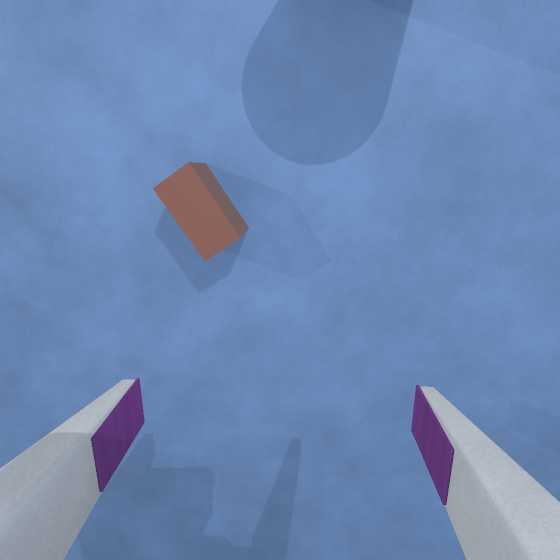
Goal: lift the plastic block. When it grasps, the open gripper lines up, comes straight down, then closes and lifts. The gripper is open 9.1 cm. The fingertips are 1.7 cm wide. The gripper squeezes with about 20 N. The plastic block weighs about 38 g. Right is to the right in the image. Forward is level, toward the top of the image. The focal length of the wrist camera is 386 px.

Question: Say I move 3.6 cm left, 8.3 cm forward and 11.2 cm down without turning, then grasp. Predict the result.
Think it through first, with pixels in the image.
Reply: Open fingertips: [142, 155] and [303, 155]
Their height above the table: 1.8 cm
Way in: clear.
The fingers overlap it by 1.9 cm from their tips.
They meet a corner or a slope.
That's too steep for friction to hold.
Answer: It slips out as the fingers close.
